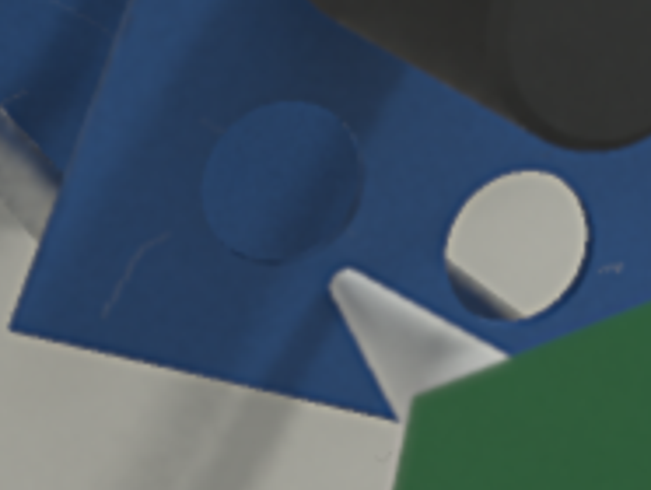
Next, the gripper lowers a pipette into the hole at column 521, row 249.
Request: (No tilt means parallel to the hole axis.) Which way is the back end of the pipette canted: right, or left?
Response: It's canted left.
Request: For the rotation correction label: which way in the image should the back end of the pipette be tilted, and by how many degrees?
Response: Right, 4°
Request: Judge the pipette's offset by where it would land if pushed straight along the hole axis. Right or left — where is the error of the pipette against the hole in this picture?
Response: Left
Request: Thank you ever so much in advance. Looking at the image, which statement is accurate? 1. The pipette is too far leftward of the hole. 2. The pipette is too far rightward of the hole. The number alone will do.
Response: 1
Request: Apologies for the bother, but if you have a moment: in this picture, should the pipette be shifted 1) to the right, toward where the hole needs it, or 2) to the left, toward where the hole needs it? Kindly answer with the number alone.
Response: 1
